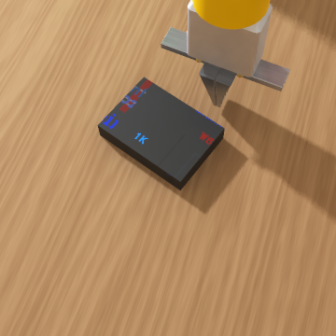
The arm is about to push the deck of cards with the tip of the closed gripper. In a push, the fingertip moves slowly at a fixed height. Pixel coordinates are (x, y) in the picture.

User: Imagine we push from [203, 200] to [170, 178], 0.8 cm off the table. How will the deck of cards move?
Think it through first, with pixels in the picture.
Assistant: In the picture, it goes mostly left.
The center of mass is at [161, 131].
The push's line passes below the center of mass.
Pushing left, below the center of mass, turns it clockwise.
Answer: It slides, and turns clockwise by about 10° (seen from above).
